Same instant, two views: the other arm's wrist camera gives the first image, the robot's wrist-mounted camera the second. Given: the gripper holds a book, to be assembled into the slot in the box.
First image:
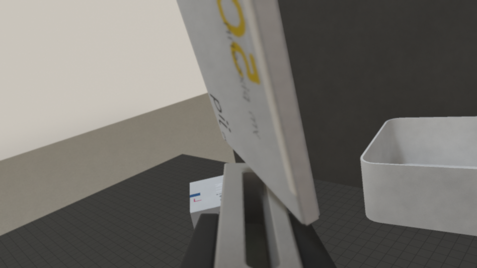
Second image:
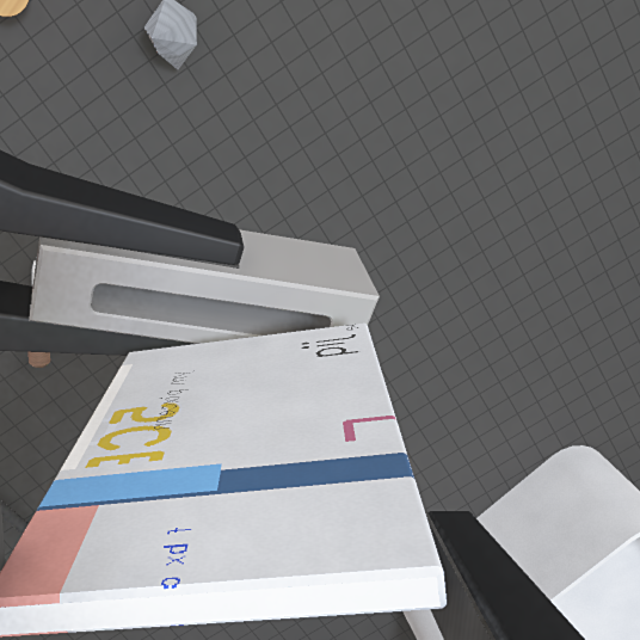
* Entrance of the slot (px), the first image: (257, 206)
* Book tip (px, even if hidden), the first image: (262, 170)
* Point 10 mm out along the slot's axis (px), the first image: (257, 180)
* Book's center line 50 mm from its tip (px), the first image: (226, 43)
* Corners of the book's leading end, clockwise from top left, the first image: (225, 139), (234, 134), (317, 217), (305, 224)
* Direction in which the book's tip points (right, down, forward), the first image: [0.25, 0.82, 0.51]
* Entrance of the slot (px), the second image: (213, 315)
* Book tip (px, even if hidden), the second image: (246, 348)
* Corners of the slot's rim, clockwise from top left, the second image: (95, 283), (333, 318), (323, 345), (89, 312)
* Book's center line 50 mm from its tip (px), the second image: (234, 418)
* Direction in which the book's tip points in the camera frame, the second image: [0.14, -0.26, 0.95]
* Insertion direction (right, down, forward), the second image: [-0.06, -0.55, 0.83]
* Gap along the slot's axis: 10.3 mm
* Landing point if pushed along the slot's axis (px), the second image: (240, 326)
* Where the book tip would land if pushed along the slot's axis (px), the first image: (262, 196)

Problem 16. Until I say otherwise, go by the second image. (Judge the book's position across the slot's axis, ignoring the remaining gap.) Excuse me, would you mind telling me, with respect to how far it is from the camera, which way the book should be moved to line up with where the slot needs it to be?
Nearer the camera

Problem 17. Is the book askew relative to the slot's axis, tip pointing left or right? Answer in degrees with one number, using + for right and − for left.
7

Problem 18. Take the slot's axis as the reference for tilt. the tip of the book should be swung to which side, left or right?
left

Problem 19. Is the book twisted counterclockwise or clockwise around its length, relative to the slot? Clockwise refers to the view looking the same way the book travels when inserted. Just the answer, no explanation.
Counterclockwise

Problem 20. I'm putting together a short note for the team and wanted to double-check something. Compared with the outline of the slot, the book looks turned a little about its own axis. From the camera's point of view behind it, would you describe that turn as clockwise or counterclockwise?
Counterclockwise

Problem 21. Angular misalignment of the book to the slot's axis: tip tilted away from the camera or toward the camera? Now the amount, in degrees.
Away, 20°

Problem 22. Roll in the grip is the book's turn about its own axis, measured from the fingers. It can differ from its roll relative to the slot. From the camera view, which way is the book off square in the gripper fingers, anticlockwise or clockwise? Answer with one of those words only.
anticlockwise

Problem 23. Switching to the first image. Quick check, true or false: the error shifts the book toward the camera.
False

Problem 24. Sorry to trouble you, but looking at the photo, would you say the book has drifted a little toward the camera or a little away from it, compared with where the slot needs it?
away
